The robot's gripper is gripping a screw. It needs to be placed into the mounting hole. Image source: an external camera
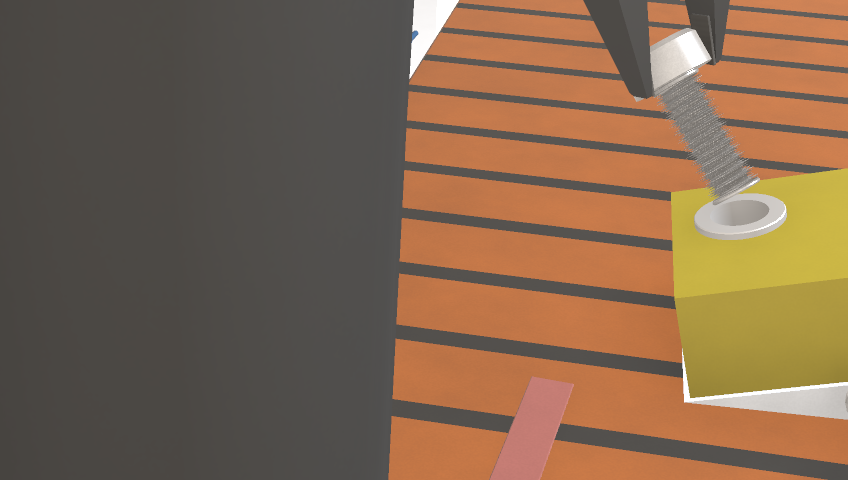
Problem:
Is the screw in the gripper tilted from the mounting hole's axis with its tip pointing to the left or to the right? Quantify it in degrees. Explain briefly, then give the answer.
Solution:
Tip at (737, 193)
50 mm back along its center line: (670, 73)
If it were straight, that would be at (720, 64)
The difference has a component of 51.7 px to the left
At about 2.85 px/mm, that's 51.7 / 2.85 = 18.1 mm
Its tail end leans asin(18.1 / 50) = 21° that way, so its tip points to the right
Answer: right, 21 degrees
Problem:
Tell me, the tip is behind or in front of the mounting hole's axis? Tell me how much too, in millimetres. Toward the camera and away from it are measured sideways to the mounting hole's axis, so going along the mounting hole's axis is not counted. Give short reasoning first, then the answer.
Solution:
Tip at (737, 193), mounting hole at (739, 212)
Gap along the axis ≈ 8.3 mm
Pushed straight in, it lands at (739, 213)
Its miss has a component of 1.1 px toward the viewer
Scale that way ≈ 1.17 px/mm
Offset = 1.1 / 1.17 = 0.9 mm
Answer: in front, 0.9 mm
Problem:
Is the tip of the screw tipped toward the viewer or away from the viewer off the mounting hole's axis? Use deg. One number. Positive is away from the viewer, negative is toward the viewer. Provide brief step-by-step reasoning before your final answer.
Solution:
If it were straight, the screw would be seen about 65° from end-on
It's seen about 88° from end-on
Its tail end leans 88 - 65 = 23° away from the viewer, so its tip points toward the viewer
Answer: -23
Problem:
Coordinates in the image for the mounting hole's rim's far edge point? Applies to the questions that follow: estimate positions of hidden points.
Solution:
(737, 200)
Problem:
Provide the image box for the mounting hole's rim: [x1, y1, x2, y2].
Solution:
[710, 199, 769, 225]
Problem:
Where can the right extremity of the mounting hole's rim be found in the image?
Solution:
(769, 208)
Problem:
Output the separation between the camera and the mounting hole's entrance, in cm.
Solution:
54.1 cm
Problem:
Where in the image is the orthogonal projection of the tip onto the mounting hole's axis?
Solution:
(736, 192)
